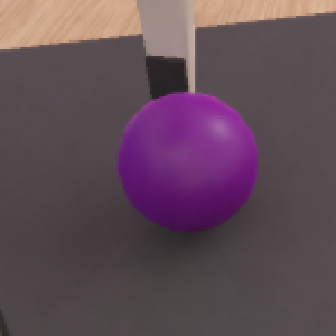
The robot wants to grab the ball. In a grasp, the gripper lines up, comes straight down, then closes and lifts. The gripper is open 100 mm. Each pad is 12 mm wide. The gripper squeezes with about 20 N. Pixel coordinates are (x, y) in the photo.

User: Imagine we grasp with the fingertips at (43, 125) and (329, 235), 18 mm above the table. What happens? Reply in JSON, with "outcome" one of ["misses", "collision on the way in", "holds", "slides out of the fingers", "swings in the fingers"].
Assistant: {"outcome": "holds"}
